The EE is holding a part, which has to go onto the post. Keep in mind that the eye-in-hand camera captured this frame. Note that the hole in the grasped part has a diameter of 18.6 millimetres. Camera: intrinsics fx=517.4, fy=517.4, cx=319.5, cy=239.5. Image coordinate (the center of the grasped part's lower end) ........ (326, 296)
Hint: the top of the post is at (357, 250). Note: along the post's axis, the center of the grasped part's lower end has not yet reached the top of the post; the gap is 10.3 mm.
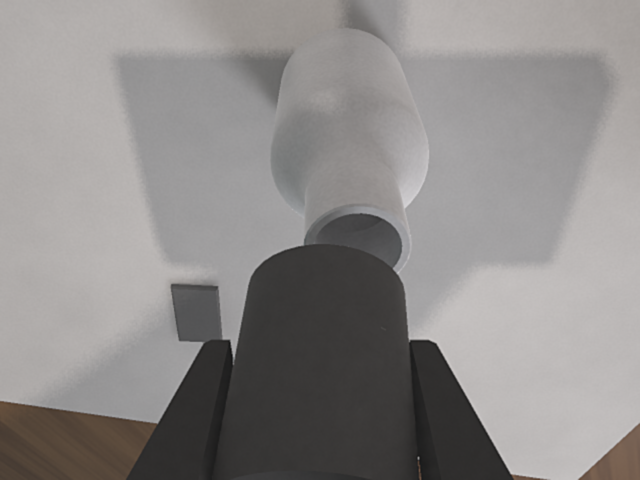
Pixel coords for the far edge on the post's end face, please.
(358, 290)
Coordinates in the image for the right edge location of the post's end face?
(412, 247)
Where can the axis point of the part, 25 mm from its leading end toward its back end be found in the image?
(316, 466)
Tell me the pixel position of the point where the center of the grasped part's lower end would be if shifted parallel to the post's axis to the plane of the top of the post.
(325, 253)
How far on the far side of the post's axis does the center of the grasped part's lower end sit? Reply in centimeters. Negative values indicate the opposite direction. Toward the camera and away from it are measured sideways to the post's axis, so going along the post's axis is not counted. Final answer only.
0.0
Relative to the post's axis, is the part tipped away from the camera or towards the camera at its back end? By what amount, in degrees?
away, 9°
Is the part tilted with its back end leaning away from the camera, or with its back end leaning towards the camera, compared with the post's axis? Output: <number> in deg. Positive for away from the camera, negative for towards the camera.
+9
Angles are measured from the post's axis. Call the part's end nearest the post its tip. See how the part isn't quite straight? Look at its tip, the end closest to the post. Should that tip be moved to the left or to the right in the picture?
Left
